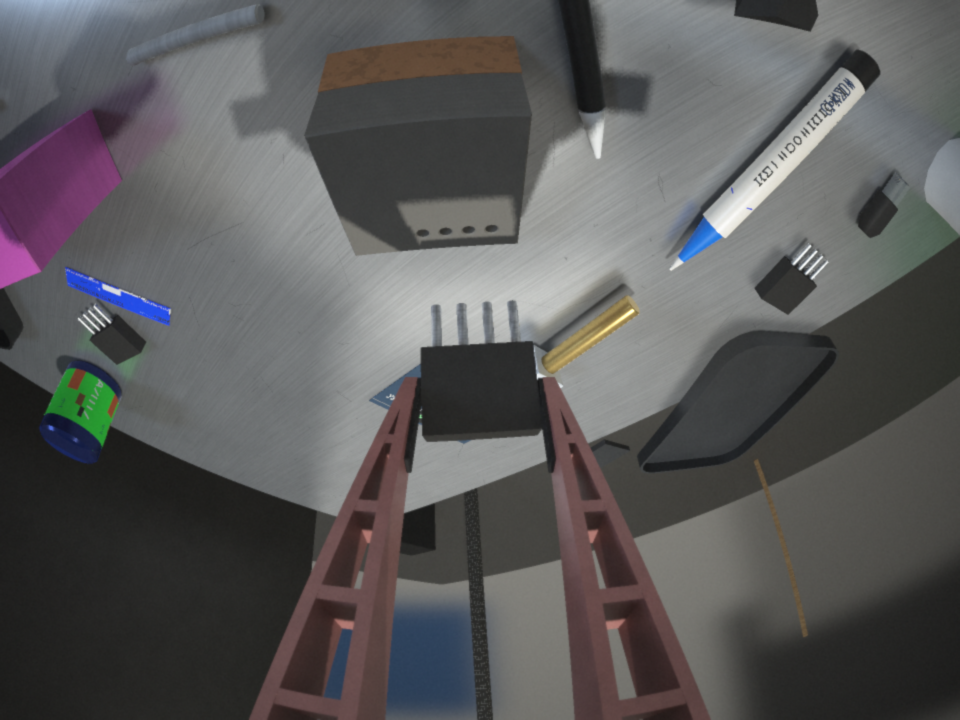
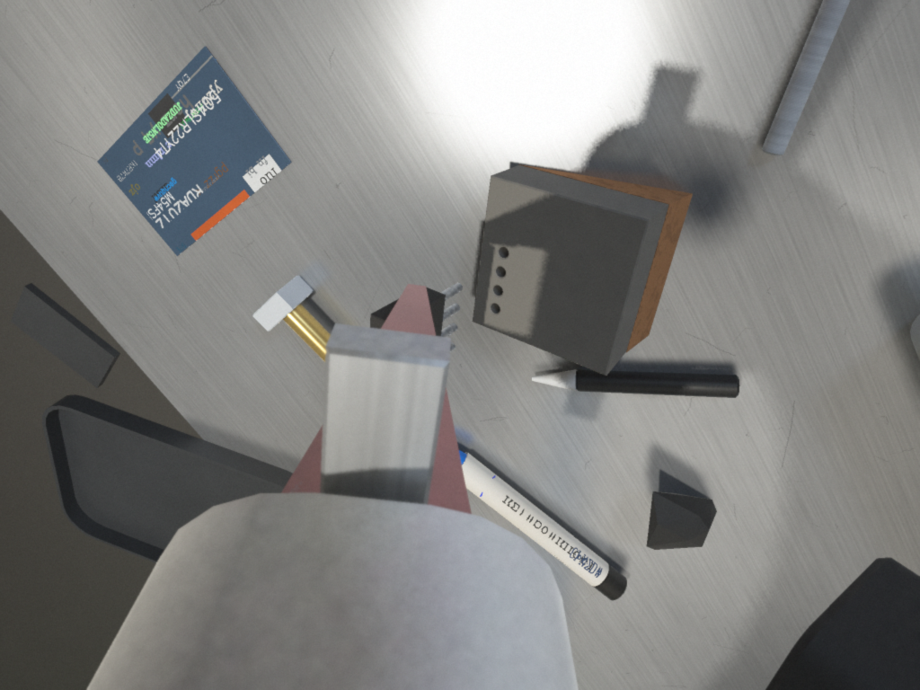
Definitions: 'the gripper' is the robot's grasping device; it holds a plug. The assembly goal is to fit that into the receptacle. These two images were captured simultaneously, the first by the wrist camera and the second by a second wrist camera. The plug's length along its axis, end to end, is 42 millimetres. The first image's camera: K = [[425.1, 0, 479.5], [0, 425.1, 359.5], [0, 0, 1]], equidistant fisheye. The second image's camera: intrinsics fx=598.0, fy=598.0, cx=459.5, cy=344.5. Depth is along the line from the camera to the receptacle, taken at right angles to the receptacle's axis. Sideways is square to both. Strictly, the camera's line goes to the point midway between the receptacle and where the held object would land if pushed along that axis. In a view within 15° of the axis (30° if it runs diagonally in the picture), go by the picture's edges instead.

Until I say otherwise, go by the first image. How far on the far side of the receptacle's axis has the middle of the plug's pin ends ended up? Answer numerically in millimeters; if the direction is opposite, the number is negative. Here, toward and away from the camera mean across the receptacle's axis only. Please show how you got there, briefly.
The first image: tip at (474, 304), receptacle at (457, 231)
The second image: tip at (455, 317), receptacle at (498, 281)
Let g be the gap along the axis, d the offset away from the first image's camera, and s the offset to the right in the first image
s ≈ 4.1 mm
In the first image it looks 23.2 mm out along the axis: 0.79 g + 0.62 d - 0.01 s = 23.2
In the second image it looks 2.3 mm across the axis (down is positive): -0.73 d + 0.68 s = 2.3
Solving: g = 28.9 mm, d = 0.7 mm
So: 0.7
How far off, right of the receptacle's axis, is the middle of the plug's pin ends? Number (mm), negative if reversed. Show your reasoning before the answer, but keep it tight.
Tip at (474, 304), receptacle at (457, 231)
Gap along the axis ≈ 29.0 mm
Pushed straight in, it lands at (469, 232)
Its miss has a component of 11.8 px right
Scale that way ≈ 2.87 px/mm
Offset = 11.8 / 2.87 = 4.1 mm
So: 4.1
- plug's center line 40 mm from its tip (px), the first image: (482, 429)
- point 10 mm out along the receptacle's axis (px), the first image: (458, 254)
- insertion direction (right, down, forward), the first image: [-0.07, -0.93, 0.35]
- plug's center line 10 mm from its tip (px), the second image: (439, 327)
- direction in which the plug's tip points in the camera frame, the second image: [0.54, -0.39, 0.75]
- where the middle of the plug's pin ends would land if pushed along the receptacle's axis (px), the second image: (495, 290)
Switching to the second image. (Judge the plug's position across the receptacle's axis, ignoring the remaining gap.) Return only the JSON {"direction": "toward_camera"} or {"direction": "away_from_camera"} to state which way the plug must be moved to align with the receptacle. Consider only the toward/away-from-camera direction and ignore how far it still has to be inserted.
{"direction": "toward_camera"}
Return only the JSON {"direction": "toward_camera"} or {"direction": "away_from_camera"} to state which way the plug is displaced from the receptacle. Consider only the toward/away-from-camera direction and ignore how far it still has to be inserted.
{"direction": "away_from_camera"}
